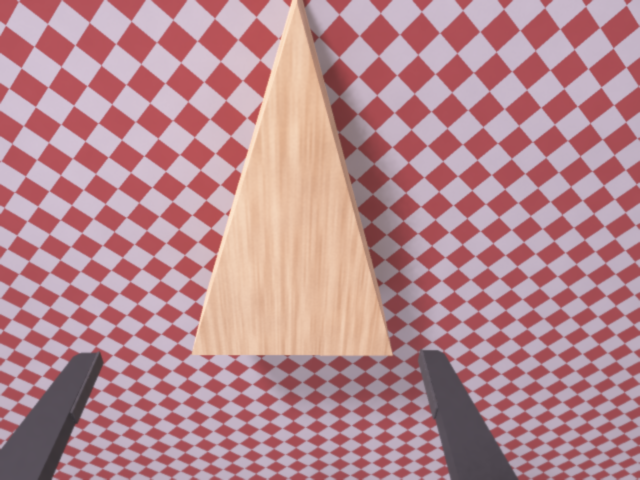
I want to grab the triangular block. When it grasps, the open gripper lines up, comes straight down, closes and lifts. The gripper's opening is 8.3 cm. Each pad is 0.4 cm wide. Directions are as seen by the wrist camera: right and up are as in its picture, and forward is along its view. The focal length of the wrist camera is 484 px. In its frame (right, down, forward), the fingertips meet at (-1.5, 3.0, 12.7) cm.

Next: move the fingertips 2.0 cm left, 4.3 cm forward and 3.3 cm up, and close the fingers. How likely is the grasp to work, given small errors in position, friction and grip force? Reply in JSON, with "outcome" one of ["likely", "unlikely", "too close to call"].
{"outcome": "unlikely"}

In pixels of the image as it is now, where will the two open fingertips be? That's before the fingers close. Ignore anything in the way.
(100, 231) and (337, 231)

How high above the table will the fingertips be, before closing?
1.6 cm

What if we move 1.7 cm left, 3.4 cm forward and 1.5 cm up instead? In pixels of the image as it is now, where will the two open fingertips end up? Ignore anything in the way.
(99, 285) and (349, 284)
